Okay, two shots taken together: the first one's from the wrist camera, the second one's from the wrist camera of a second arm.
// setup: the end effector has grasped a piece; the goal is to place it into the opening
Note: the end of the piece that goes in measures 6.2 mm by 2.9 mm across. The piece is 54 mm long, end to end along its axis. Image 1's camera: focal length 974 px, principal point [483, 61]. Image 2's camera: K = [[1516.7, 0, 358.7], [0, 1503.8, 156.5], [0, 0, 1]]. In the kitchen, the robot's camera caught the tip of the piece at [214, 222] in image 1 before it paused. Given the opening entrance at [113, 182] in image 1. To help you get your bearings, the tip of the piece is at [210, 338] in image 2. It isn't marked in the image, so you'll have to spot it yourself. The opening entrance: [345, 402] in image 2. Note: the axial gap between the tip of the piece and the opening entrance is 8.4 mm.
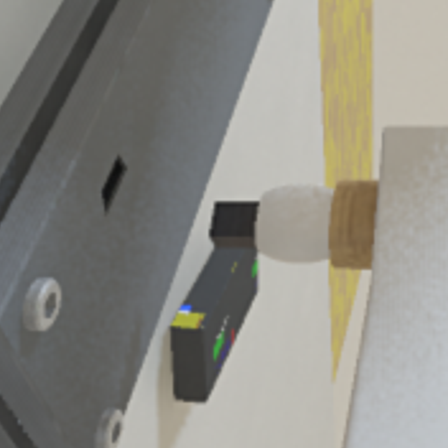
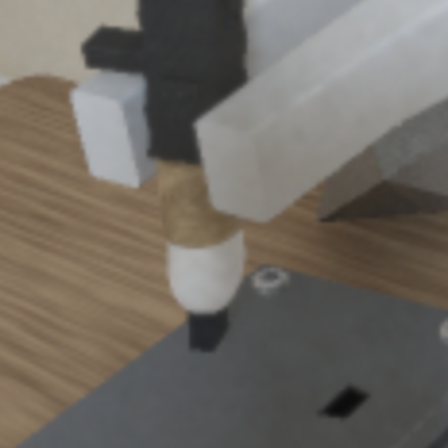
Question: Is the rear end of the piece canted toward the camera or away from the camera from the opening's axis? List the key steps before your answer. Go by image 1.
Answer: If it were straight, the piece would be seen about 74° from end-on
It's seen about 69° from end-on
Its rear end leans 74 - 69 = 5° toward the camera, so its tip points away from the camera
Answer: Toward
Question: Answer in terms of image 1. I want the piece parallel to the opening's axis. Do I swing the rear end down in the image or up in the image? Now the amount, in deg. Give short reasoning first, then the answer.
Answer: Tip at [214, 222]
20 mm back along its center line: [359, 223]
If it were straight, that would be at [361, 237]
The difference has a component of 13.3 px up in the image
At about 7.59 px/mm, that's 13.3 / 7.59 = 1.8 mm
Its rear end leans asin(1.8 / 20) = 5° that way, so its tip points down in the image
Answer: 5° down
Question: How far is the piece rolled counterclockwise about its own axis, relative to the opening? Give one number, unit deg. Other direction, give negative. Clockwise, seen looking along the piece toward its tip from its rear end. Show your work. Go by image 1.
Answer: Across its tip, its midline runs from [210, 243] to [218, 200]
Matched to the opening, that would run from [208, 240] to [220, 204]
So it's rolled about 17° counterclockwise
Answer: +17
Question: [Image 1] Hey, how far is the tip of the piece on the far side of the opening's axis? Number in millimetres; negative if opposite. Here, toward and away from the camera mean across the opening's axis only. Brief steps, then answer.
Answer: Image 1: tip at [214, 222], opening at [113, 182]
Image 2: tip at [210, 338], opening at [345, 402]
Let g be the gap along the axis, d the offset away from image 1's camera, and s the offset downward in image 1
s ≈ 3.7 mm
In image 1 it looks 13.6 mm out along the axis: 0.93 g + 0.37 d - 0.01 s = 13.6
In image 2 it looks -15.6 mm across the axis (right is positive): -1.0 d + 0.05 s = -15.6
Solving: g = 8.4 mm, d = 15.8 mm
Answer: +15.8
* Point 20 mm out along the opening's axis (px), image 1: [277, 199]
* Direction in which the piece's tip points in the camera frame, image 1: [-1.00, 0.00, 0.10]
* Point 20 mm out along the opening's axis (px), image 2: [330, 260]
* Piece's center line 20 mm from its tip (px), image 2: [203, 199]
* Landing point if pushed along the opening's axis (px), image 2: [218, 396]
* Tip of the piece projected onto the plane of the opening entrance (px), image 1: [153, 215]
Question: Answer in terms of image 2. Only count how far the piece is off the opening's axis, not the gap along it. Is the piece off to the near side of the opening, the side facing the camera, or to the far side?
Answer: far
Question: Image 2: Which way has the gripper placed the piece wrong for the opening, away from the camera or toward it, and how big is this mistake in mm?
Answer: Away from the camera, 5.2 mm.
